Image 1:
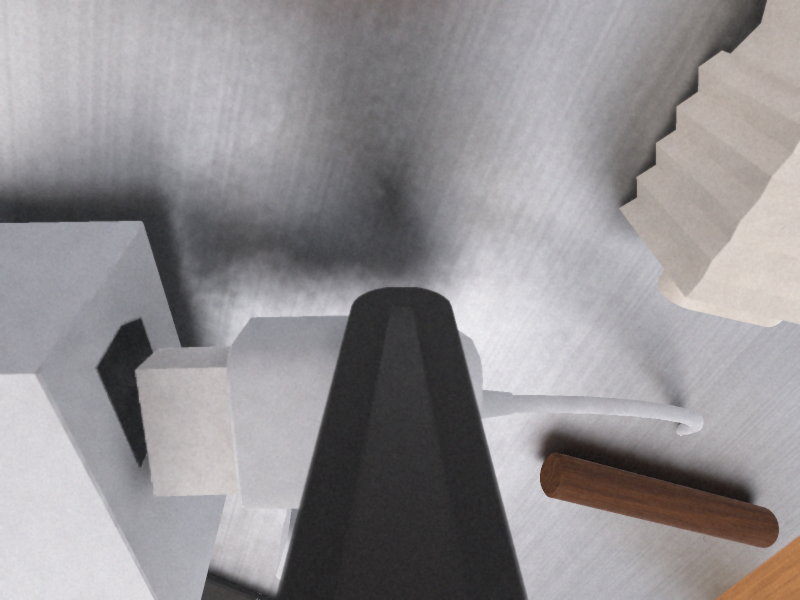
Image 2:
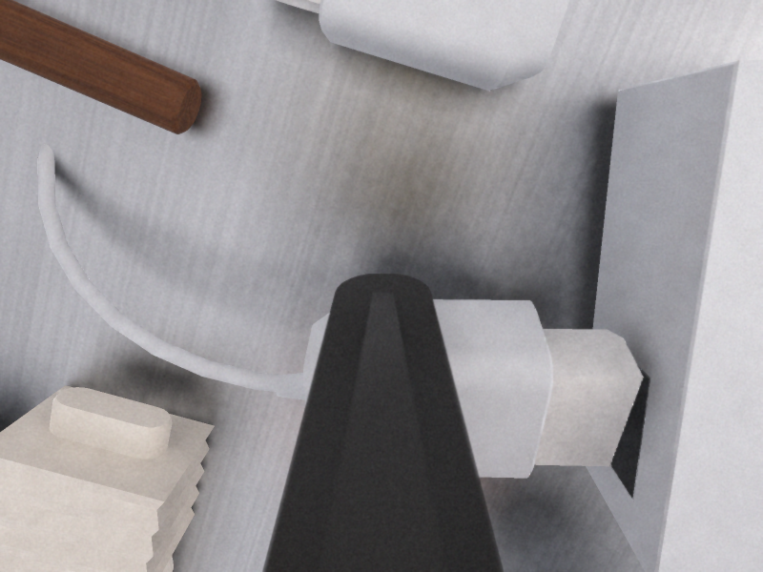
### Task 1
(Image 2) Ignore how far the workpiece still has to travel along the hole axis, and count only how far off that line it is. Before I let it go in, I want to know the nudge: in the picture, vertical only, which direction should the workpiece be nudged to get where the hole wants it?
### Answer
Down

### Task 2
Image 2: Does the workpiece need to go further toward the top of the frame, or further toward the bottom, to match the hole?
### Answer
Further toward the bottom

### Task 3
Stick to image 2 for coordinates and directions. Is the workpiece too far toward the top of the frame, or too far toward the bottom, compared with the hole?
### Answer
Too far toward the top

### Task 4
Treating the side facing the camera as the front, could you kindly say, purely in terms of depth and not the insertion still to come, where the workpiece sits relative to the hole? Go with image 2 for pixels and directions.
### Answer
In front of it

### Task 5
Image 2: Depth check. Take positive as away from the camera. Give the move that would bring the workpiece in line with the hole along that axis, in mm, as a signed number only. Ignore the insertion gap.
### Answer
+3

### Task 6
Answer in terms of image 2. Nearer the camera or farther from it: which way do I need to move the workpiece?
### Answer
Farther from it.

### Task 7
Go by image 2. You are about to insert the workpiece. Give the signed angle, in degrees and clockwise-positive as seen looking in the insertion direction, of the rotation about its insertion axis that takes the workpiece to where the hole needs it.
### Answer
-21°

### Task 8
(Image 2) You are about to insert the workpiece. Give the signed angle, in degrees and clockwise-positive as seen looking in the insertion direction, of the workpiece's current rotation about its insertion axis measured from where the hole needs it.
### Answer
+21°

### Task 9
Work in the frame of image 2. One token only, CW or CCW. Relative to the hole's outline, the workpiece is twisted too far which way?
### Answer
CW
